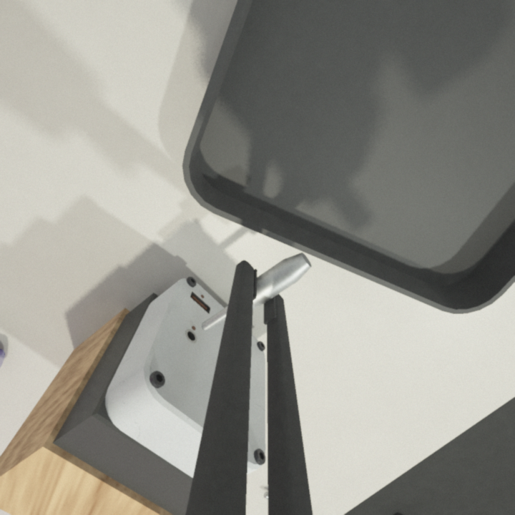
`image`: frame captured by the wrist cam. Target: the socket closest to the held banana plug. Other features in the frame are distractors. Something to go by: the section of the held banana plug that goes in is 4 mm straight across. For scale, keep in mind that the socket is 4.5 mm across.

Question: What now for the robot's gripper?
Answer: It's lined up and straight, so slide it straight in.
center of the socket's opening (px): [191, 336]
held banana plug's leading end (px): [204, 327]
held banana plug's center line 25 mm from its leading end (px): [251, 296]
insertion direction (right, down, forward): [-0.76, 0.57, 0.31]
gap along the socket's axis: 7.2 mm
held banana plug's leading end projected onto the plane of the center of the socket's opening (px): [191, 336]
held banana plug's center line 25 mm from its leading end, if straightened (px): [250, 294]
